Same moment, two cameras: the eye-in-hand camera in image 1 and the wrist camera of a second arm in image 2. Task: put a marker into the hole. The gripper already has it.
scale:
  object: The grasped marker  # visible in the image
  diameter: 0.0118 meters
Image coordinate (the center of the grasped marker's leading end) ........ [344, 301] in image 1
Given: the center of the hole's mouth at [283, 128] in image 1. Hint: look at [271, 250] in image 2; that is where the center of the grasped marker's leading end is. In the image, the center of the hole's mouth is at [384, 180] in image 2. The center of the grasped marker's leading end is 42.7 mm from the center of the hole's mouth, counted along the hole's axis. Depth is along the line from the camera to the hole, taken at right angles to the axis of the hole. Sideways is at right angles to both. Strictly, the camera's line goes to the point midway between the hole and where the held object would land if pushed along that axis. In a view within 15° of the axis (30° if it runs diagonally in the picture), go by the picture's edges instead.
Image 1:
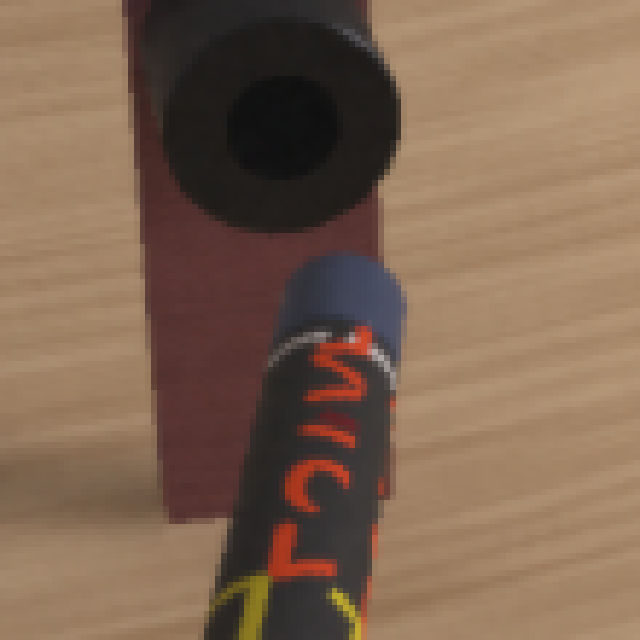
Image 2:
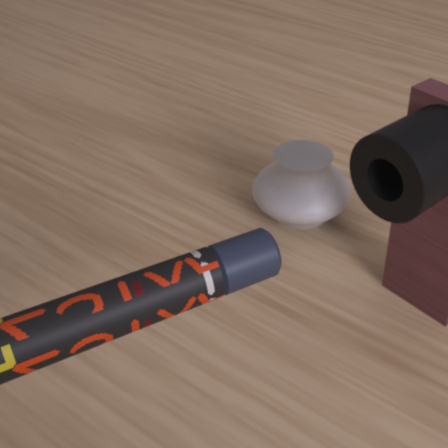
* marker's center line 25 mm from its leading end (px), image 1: [321, 432]
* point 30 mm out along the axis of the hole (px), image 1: [323, 238]
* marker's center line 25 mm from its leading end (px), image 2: [168, 288]
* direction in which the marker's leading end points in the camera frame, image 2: [0.84, -0.28, 0.47]
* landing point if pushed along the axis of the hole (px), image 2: [384, 183]
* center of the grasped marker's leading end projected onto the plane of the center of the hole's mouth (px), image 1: [284, 136]
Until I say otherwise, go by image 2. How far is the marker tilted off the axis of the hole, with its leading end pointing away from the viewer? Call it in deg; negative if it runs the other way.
-10
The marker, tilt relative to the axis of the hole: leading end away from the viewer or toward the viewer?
toward
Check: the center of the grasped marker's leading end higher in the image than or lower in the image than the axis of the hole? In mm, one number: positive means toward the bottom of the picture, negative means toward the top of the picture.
1
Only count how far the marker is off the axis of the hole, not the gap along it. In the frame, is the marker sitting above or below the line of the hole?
Below
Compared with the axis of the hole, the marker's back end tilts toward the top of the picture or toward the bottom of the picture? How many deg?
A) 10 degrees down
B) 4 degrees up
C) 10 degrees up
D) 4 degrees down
C
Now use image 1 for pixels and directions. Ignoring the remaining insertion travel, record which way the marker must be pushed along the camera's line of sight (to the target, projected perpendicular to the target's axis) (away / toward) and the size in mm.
Toward, 1 mm
